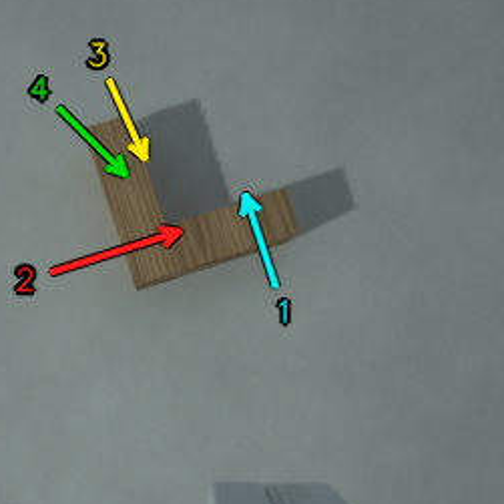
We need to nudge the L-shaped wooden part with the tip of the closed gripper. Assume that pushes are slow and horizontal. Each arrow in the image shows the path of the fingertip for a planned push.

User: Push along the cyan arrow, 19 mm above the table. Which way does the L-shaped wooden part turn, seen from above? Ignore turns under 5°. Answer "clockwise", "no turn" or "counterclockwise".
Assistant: counterclockwise
